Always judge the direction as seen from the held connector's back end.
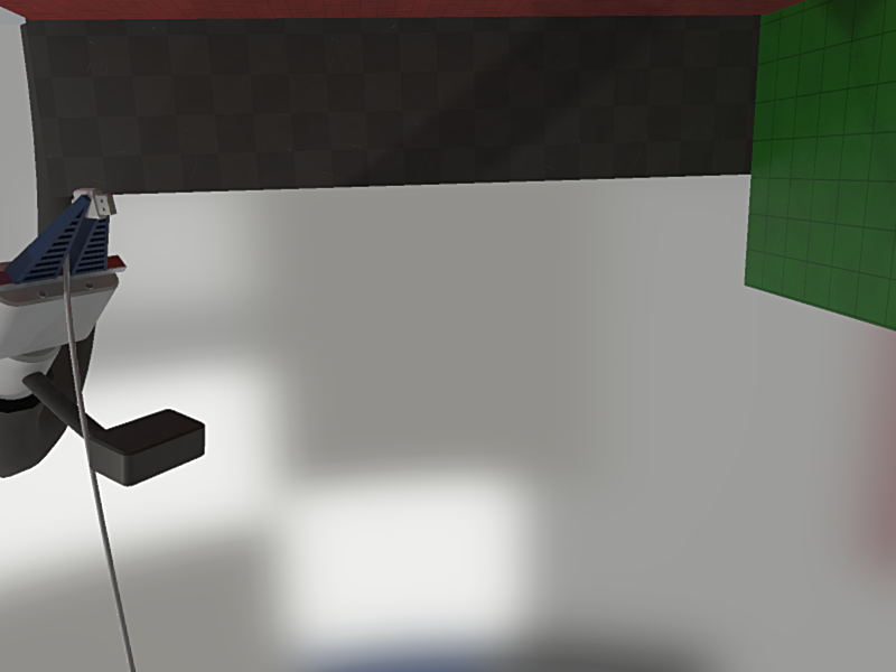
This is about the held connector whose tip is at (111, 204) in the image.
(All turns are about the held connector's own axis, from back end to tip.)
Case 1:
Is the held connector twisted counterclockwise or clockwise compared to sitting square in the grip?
Clockwise

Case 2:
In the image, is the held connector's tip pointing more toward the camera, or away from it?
Toward
